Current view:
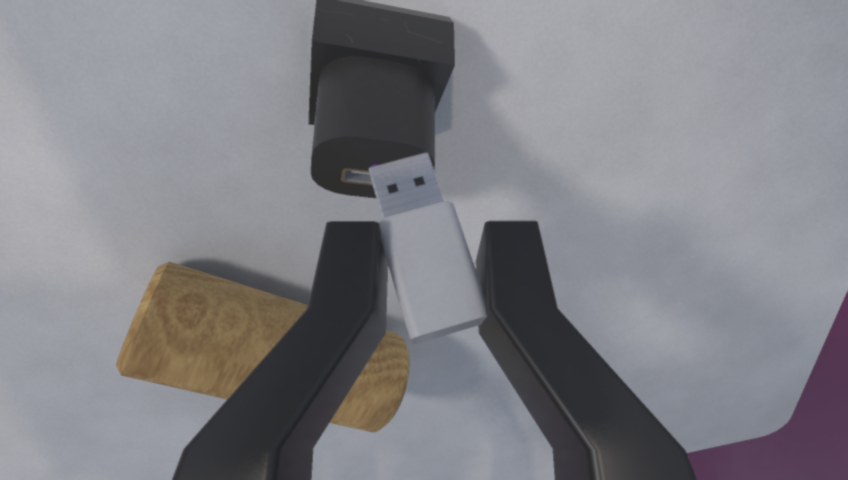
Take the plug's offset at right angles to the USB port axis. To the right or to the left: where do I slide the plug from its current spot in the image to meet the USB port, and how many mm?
To the left, 5 mm

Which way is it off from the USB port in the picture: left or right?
Right

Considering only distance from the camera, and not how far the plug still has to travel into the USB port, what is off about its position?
It is too close to the camera

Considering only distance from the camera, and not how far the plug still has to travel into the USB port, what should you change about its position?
Move it farther from the camera

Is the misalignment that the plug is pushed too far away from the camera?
No

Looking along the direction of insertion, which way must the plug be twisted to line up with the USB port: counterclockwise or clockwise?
clockwise

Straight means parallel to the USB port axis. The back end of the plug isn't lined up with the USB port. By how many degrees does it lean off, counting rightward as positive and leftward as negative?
+17°

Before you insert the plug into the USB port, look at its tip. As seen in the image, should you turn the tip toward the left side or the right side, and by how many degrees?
The right side, 17 degrees

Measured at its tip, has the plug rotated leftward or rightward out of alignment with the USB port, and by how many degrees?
Leftward, 17°

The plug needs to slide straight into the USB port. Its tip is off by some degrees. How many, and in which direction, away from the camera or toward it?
2 degrees, toward the camera.
